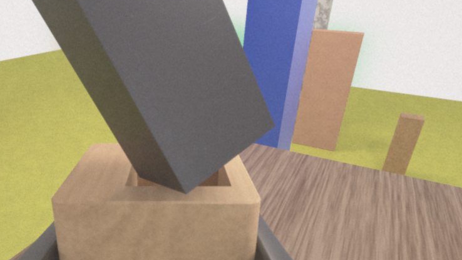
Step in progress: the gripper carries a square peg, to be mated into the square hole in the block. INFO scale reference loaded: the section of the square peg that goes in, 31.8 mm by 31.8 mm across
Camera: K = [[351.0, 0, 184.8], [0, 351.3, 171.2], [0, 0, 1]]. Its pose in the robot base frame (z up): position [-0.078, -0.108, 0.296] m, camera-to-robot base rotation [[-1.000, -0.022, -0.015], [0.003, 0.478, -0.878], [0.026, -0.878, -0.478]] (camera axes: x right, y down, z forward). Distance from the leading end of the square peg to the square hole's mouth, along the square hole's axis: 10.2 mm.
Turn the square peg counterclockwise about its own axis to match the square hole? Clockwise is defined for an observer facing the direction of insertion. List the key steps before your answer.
Across its tip, its midline runs from (159, 184) to (239, 126)
Matched to the square hole, that would run from (154, 176) to (251, 129)
So it's rolled about 30° counterclockwise
Final answer: no
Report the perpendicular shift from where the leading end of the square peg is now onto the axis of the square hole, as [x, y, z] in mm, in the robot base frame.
[7.1, -15.3, -1.9]
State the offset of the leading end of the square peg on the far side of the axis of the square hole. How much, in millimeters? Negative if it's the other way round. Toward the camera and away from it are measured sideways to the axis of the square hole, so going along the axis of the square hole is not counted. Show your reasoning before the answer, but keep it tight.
Tip at (201, 153), square hole at (178, 167)
Gap along the axis ≈ 10.2 mm
Pushed straight in, it lands at (200, 185)
Its miss has a component of 17.9 px closer to the camera
Scale that way ≈ 1.17 px/mm
Offset = 17.9 / 1.17 = 15.3 mm
Final answer: -15.3
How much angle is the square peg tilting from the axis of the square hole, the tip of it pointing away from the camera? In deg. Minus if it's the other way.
2
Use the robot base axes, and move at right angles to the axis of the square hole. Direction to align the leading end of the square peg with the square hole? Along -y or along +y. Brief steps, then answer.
Move right ≈ -7.4 mm, along [-1.00, 0.02, 0.01]
Move farther from the camera ≈ 15.3 mm, along [-0.02, -0.99, -0.12]
y: -7.4 × 0.02 + 15.3 × -0.99 = -15.3 mm
Final answer: -y
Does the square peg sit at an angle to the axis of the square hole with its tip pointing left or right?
right
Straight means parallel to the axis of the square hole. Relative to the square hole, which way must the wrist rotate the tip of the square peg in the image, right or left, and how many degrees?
Left, 28 degrees
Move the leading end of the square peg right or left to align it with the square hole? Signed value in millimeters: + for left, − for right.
7.4
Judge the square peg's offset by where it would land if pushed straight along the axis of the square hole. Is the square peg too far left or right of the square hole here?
right
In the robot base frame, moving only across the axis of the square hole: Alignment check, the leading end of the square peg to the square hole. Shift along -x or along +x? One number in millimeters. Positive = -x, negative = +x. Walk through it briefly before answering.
Move right ≈ -7.4 mm, along [-1.00, 0.02, 0.01]
Move farther from the camera ≈ 15.3 mm, along [-0.02, -0.99, -0.12]
x: -7.4 × -1.0 + 15.3 × -0.02 = 7.1 mm
Final answer: -7.1
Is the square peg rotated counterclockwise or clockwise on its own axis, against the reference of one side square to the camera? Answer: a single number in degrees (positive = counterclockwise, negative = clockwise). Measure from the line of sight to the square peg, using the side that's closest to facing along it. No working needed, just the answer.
25
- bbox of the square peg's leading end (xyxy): [139, 126, 275, 194]
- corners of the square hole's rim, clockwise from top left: (136, 151), (219, 152), (231, 186), (124, 186)
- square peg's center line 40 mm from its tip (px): (133, 22)
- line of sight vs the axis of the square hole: 69°
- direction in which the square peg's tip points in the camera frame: [0.45, 0.82, 0.35]
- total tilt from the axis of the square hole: 28°
